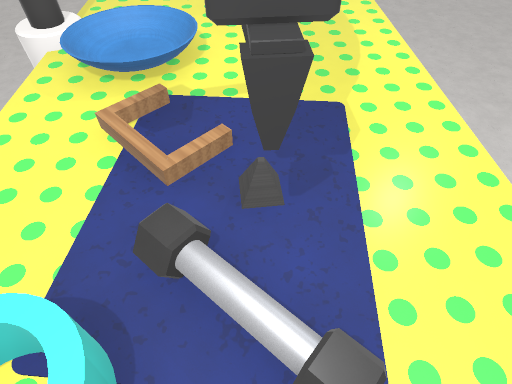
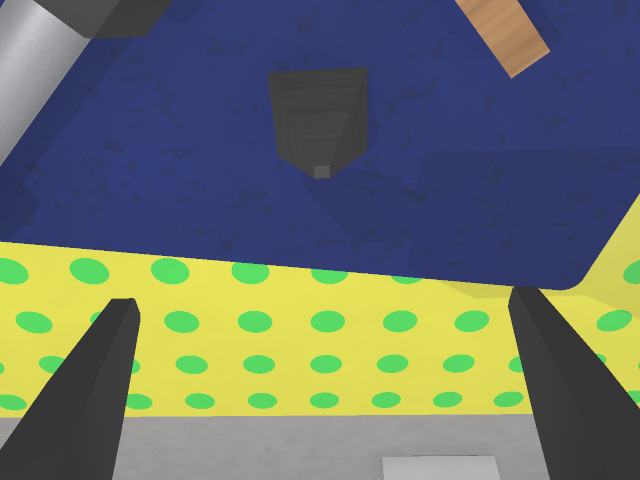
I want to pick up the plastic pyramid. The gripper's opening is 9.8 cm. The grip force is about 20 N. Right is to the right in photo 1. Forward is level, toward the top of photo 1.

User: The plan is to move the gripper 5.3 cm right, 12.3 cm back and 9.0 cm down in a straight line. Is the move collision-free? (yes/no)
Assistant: no
